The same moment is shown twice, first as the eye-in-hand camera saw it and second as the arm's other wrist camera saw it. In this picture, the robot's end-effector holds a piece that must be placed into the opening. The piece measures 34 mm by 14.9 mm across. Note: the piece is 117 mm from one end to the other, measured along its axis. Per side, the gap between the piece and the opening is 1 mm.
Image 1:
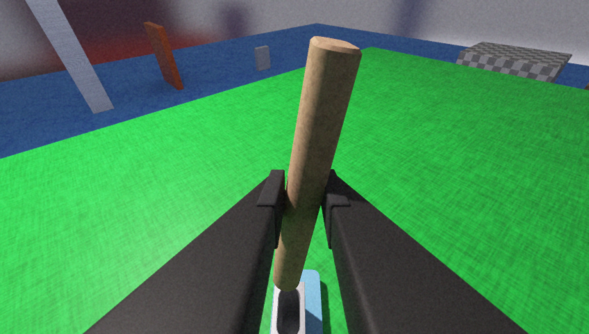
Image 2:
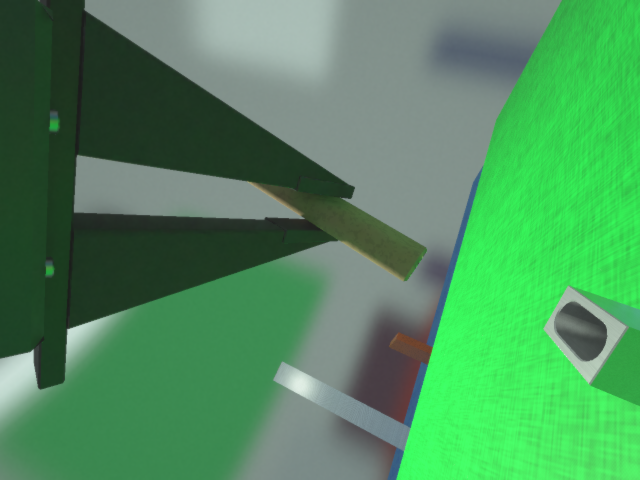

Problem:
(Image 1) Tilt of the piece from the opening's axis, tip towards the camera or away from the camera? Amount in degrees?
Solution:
5.9 degrees towards
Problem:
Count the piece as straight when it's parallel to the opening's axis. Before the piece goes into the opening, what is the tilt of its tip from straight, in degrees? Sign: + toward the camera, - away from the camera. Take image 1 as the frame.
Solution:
+5.9°
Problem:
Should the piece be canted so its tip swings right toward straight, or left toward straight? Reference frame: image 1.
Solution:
Right
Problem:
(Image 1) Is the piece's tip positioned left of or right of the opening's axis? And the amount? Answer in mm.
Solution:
1.6 mm right
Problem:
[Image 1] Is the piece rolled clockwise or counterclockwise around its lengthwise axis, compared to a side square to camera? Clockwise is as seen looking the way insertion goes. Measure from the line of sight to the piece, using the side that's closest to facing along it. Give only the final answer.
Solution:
Counterclockwise
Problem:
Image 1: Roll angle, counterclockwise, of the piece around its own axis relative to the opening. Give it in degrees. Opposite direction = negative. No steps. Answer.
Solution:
0.0
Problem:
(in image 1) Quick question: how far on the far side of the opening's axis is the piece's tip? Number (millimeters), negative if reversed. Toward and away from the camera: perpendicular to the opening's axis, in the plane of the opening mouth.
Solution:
-0.4
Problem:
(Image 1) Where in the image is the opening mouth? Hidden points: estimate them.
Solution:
(288, 310)
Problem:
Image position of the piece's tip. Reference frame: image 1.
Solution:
(286, 264)
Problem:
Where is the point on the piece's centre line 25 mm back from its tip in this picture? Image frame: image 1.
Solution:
(293, 234)
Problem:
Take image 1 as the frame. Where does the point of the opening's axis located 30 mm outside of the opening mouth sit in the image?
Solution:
(286, 292)
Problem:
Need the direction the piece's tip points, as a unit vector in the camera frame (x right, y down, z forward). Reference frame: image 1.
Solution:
[-0.15, 0.84, 0.52]
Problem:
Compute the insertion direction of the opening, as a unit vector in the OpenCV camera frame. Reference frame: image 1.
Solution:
[0.03, 0.78, 0.63]
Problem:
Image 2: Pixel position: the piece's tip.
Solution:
(417, 264)
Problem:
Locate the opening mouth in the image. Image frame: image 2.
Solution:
(577, 327)
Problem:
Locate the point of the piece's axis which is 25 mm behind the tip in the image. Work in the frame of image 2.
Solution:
(372, 237)
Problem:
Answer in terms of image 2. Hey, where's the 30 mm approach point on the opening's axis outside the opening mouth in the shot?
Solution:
(501, 299)
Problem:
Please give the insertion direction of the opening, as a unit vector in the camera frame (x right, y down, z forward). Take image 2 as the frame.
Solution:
[0.90, 0.35, -0.25]
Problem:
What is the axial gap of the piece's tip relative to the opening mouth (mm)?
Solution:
68.1
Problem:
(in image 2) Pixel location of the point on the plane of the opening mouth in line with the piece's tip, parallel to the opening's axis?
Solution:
(579, 324)
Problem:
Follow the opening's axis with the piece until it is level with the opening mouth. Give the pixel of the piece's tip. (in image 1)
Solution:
(290, 310)
